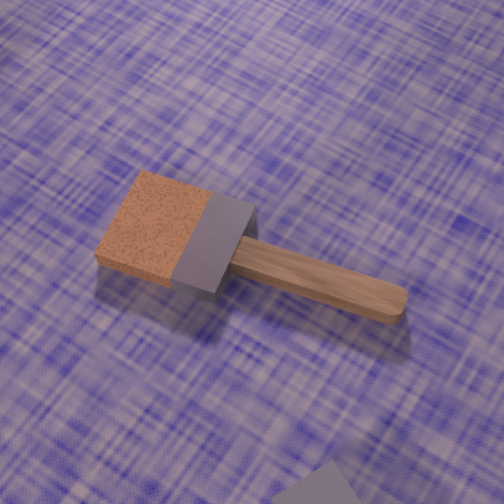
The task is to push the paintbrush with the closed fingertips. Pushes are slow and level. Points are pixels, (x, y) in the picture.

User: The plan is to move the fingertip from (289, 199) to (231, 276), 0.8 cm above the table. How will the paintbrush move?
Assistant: It slides, and turns clockwise by about 25° (seen from above).
